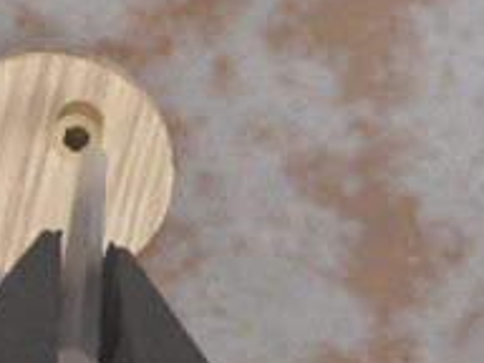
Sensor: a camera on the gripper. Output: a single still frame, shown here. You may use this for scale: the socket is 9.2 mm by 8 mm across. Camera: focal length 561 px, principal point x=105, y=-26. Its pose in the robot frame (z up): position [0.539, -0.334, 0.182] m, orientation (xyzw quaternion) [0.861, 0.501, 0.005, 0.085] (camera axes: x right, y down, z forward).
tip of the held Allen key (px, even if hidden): x=92, y=157
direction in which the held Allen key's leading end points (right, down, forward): [0.02, -0.08, 1.00]
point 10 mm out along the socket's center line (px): x=72, y=154
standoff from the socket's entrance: 10.7 mm
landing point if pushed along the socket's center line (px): x=96, y=141
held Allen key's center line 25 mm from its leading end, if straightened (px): x=82, y=207
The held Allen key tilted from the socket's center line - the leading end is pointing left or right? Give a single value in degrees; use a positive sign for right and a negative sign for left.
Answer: -2
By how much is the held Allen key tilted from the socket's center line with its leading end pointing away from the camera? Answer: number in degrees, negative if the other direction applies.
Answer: 5
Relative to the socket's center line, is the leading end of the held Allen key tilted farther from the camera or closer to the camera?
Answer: farther
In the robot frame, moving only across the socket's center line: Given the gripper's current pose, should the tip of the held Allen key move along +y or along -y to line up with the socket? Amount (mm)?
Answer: 5.0 mm -y
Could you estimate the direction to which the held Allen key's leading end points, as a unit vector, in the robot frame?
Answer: [0.03, -0.08, -1.00]
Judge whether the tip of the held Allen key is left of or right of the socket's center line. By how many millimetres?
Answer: 5.9 mm right
